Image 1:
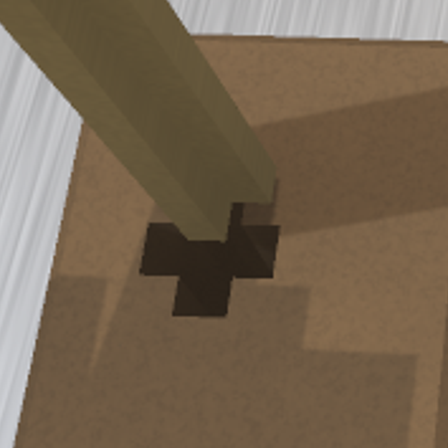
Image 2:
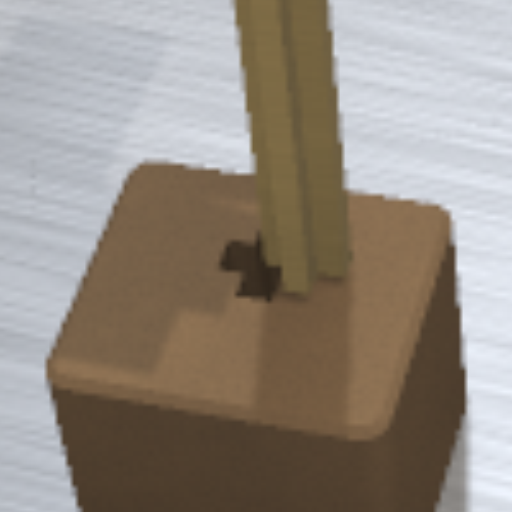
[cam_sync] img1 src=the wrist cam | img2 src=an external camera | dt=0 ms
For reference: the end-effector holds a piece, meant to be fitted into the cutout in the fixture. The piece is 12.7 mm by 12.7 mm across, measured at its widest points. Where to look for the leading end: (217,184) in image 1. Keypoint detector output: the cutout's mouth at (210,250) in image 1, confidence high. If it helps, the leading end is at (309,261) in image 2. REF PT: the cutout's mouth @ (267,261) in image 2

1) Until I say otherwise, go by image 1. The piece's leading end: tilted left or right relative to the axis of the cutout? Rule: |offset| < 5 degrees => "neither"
neither

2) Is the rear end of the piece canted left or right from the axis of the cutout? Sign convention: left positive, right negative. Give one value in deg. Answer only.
+3

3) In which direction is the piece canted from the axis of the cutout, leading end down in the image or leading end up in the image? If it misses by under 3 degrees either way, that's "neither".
neither

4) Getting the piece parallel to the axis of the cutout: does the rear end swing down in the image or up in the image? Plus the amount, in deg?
0 degrees

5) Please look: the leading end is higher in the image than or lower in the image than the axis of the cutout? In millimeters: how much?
6.8 mm higher

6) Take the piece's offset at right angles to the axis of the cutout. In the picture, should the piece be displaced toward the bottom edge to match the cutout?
Yes
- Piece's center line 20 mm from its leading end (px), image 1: (167,118)
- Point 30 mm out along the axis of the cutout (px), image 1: (143,156)
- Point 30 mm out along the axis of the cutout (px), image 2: (247,131)
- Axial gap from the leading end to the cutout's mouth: 1.8 mm
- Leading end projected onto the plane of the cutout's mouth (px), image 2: (310,268)
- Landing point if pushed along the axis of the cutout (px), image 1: (220,189)

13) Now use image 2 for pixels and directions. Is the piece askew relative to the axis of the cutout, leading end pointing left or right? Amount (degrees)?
1 degree left
